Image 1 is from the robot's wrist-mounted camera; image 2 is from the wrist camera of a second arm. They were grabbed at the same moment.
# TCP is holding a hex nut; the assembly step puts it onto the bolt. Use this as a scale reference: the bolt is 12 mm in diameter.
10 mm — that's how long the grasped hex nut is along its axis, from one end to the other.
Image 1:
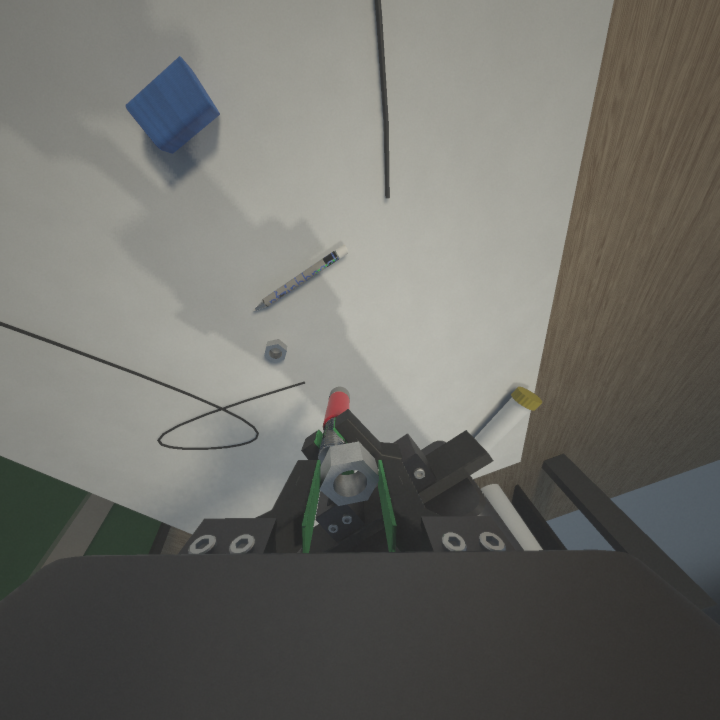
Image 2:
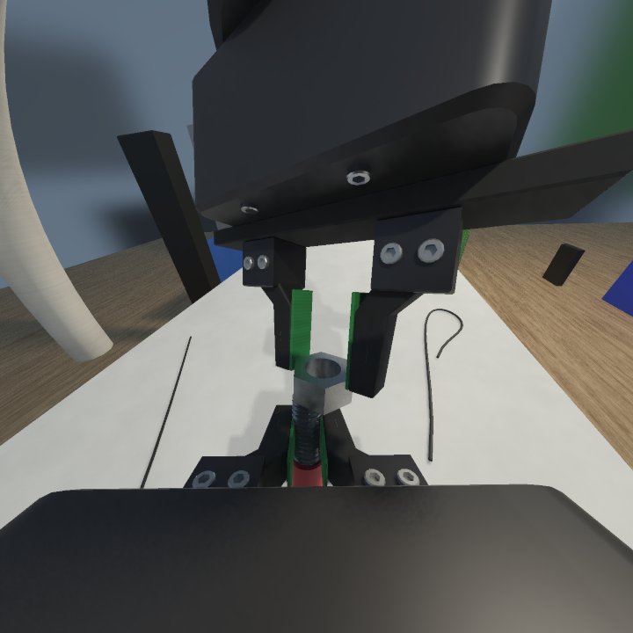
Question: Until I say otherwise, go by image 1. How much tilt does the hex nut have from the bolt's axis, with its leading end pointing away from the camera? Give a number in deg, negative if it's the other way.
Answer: -6
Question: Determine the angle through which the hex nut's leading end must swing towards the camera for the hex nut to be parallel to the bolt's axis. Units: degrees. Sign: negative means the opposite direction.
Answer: -6
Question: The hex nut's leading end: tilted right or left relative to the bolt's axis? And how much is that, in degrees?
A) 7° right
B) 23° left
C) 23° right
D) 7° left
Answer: D
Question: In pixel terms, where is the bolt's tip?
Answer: (332, 458)
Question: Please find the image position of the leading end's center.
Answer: (347, 463)
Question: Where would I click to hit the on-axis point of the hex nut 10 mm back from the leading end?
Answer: (350, 483)
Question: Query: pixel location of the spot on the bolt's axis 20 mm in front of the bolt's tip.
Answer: (327, 495)
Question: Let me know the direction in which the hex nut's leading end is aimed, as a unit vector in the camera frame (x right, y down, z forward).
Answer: [-0.14, -0.34, 0.93]
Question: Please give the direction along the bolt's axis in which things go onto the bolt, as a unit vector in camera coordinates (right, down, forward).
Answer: [-0.02, -0.23, 0.97]
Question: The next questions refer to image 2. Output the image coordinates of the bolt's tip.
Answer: (307, 394)
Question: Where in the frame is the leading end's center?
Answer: (321, 392)
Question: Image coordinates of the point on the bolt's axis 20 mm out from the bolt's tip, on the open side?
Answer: (307, 343)
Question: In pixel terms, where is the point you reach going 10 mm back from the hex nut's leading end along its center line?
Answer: (322, 368)
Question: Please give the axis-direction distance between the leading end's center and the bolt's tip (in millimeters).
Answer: 3 mm
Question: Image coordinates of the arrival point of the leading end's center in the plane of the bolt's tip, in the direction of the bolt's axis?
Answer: (321, 400)
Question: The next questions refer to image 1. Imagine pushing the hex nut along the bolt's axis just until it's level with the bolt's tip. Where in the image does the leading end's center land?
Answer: (347, 458)
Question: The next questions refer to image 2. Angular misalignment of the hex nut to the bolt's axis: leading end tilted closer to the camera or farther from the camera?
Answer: Farther
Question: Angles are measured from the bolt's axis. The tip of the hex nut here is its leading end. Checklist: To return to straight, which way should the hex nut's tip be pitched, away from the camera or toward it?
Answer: The tip should be pitched 9° toward the camera.
